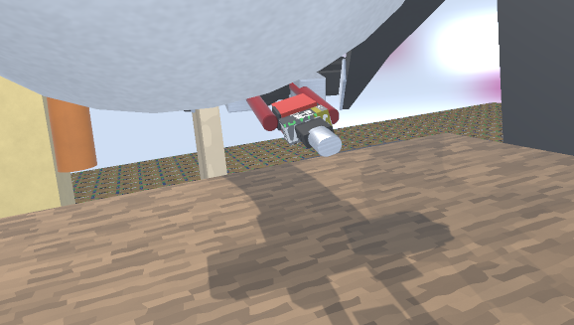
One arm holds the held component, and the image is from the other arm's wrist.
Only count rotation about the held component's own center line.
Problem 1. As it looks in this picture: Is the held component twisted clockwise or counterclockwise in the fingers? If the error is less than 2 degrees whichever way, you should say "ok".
Counterclockwise
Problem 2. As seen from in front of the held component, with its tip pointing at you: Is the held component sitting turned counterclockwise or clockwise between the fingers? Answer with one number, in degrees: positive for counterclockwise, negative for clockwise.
14
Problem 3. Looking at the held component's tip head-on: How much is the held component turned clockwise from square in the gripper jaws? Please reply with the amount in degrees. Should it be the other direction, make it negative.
-14
